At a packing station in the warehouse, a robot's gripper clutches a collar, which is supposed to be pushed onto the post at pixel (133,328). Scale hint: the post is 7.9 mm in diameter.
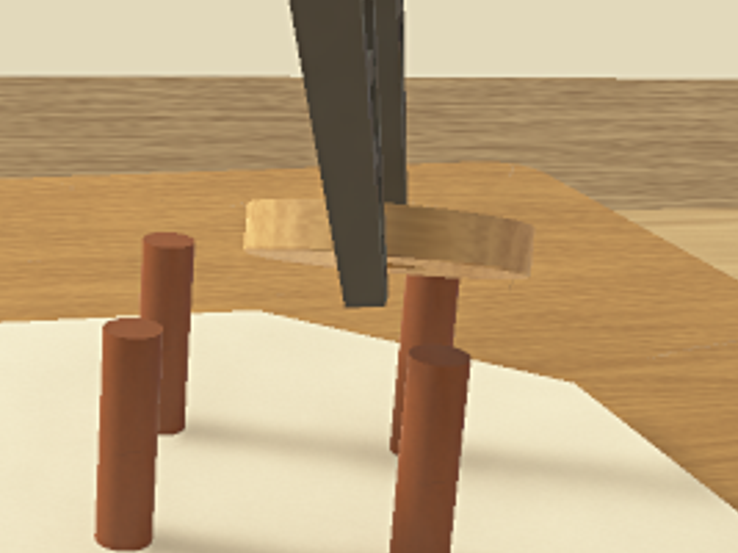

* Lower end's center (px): (385, 265)
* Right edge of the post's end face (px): (163, 330)
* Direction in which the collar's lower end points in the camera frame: [-0.10, 0.99, -0.04]
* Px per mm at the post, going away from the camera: 2.7
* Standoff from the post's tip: 12 mm
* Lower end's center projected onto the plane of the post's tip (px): (376, 354)
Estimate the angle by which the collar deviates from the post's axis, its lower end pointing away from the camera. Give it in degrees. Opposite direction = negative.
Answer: -20.9
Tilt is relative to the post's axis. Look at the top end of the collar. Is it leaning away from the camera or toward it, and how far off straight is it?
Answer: Away from the camera, 20.9 degrees
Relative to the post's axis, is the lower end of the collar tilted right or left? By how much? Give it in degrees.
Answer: 1.6° left
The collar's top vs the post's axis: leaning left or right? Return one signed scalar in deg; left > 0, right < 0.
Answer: -1.6
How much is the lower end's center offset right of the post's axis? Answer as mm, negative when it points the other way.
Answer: 31
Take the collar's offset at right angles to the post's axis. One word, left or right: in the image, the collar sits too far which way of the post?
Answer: right
